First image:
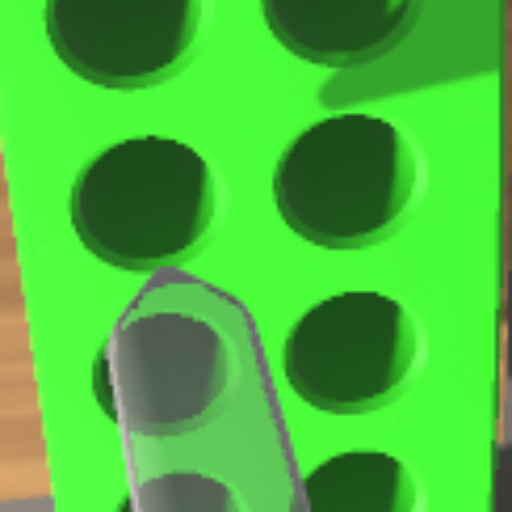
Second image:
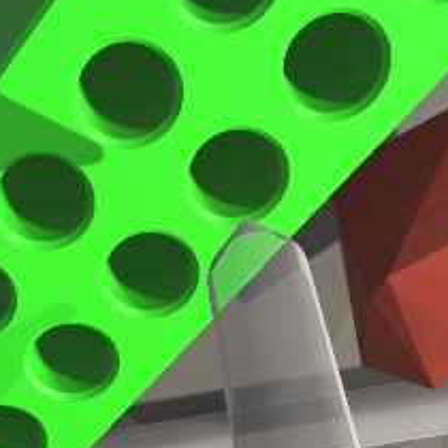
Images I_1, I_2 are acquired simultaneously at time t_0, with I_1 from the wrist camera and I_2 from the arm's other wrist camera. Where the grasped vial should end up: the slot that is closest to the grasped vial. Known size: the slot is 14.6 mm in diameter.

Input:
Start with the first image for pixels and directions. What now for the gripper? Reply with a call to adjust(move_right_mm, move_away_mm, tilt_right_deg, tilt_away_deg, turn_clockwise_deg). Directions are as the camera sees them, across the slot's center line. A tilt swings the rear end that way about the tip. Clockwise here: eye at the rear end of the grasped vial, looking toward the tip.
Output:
adjust(0.0, 0.0, 0, 0, 0)
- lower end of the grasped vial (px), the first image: [167, 281]
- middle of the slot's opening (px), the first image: [149, 203]
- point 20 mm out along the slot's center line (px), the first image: [171, 298]
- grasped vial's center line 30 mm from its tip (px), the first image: [208, 457]
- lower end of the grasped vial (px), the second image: [247, 231]
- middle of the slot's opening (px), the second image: [235, 177]
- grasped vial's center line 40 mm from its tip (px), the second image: [284, 396]
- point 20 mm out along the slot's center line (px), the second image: [250, 243]
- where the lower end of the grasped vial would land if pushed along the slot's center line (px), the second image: [235, 177]
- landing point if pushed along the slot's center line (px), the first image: [149, 203]
